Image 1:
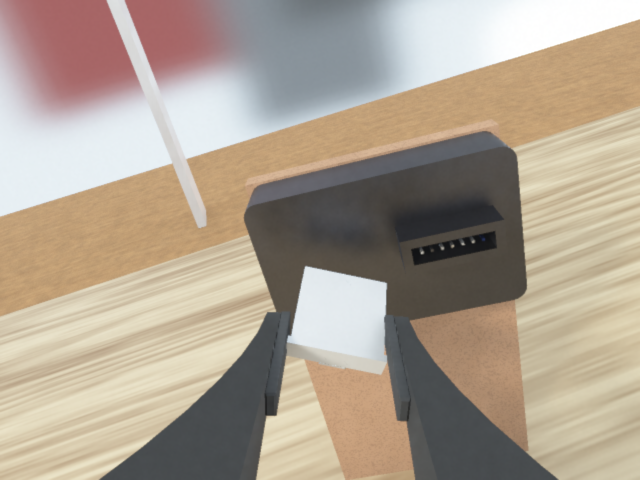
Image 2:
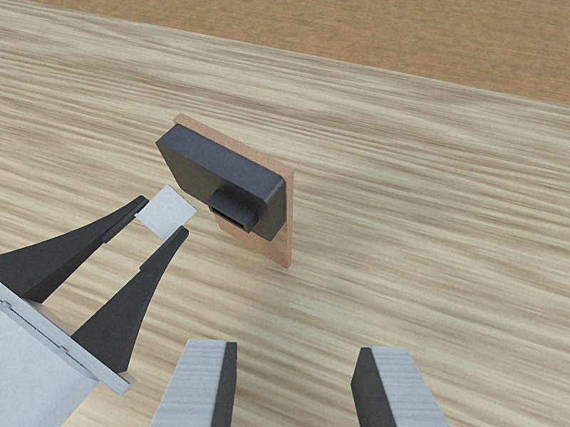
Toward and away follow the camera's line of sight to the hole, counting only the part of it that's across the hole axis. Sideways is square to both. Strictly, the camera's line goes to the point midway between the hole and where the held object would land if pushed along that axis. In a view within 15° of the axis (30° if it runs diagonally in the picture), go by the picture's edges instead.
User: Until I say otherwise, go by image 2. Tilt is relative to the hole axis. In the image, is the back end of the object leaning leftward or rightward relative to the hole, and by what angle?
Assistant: Leftward, 2°

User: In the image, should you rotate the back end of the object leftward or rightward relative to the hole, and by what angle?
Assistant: Rightward, 2°

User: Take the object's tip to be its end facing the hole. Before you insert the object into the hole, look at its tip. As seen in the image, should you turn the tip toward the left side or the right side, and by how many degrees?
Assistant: The left side, 2 degrees

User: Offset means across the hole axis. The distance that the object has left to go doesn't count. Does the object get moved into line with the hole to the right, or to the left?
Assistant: right

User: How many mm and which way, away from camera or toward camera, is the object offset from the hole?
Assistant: 17.7 mm away from the camera.

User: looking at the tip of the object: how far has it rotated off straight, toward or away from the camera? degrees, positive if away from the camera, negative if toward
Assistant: -17°
